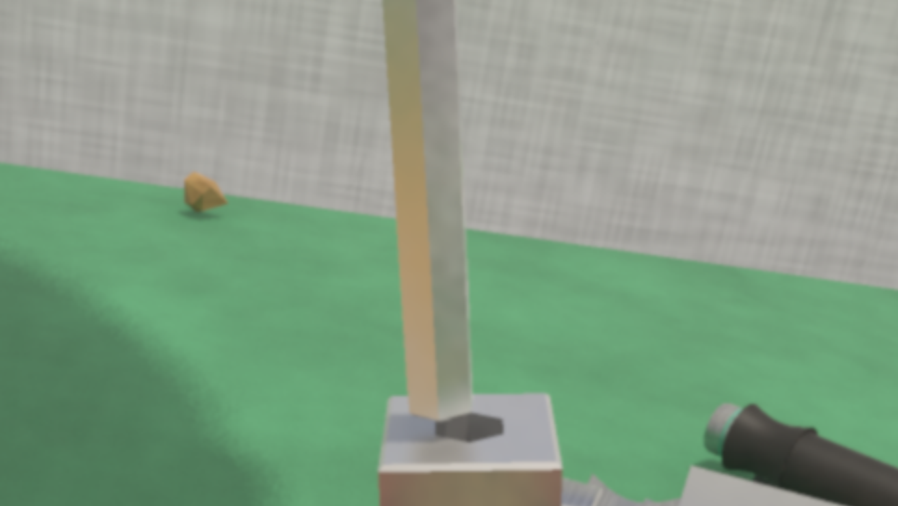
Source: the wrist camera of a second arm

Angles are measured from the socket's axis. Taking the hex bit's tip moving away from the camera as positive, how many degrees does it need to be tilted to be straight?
-2°
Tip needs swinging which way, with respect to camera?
Toward the camera.
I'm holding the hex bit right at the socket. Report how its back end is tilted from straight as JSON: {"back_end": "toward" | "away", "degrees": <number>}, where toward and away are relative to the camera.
{"back_end": "toward", "degrees": 2}
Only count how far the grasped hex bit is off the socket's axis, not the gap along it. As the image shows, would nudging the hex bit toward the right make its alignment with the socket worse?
No
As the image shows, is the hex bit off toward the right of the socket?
No
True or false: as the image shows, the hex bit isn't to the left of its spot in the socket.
False
